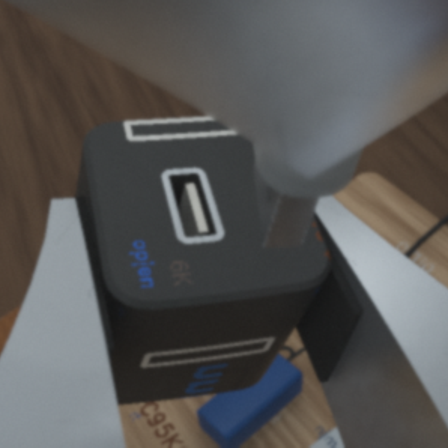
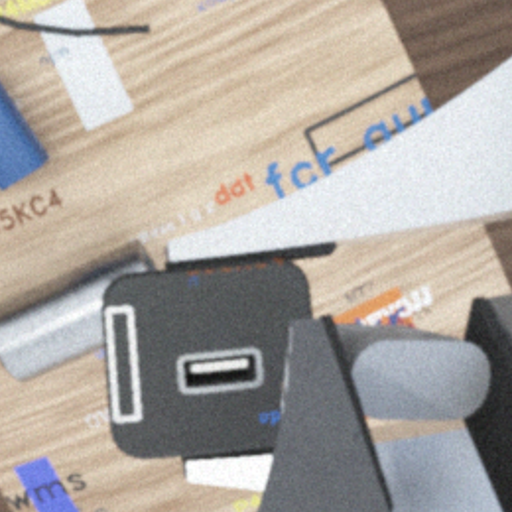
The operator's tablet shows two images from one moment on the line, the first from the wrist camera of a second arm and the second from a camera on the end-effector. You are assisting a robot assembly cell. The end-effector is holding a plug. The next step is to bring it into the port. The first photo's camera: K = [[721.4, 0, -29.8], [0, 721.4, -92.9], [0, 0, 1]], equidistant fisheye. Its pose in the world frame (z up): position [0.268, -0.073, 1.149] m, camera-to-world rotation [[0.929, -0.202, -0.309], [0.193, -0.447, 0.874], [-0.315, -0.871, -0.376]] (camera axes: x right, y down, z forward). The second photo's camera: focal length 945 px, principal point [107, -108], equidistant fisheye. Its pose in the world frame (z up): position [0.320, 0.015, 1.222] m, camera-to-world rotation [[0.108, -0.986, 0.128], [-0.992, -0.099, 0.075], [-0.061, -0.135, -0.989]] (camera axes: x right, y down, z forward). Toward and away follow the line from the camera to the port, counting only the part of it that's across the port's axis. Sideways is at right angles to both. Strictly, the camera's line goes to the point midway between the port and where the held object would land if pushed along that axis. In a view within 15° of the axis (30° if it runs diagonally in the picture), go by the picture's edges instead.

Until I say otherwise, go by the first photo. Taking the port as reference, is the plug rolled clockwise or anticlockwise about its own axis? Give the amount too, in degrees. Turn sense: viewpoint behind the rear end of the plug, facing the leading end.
Clockwise, 11°
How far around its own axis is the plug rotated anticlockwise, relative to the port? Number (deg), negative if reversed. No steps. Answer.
-11
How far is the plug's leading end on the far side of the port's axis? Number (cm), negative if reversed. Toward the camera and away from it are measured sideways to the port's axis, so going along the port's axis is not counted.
-1.4
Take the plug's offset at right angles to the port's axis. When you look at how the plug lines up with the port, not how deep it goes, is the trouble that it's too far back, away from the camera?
No
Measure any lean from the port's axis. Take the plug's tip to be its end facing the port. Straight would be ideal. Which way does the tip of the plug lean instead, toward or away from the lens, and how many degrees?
Away from the lens, 3°
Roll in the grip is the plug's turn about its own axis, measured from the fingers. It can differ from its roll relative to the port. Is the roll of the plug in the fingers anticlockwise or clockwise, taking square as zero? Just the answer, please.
Clockwise
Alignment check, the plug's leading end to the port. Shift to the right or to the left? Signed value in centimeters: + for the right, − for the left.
-1.1
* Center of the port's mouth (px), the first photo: [192, 204]
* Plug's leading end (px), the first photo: [276, 206]
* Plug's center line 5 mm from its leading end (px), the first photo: [285, 178]
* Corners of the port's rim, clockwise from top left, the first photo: [167, 175], [198, 172], [217, 235], [184, 238]
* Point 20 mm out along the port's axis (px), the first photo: [221, 106]
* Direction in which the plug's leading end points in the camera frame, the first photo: [0.09, 0.88, 0.46]
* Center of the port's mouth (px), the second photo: [220, 371]
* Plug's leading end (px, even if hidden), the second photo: [346, 349]
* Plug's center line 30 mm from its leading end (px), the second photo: [402, 373]
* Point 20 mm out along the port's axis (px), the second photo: [232, 376]
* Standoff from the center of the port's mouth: 2.0 cm
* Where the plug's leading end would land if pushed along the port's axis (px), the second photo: [320, 347]
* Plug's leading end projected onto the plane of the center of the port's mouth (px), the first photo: [233, 301]
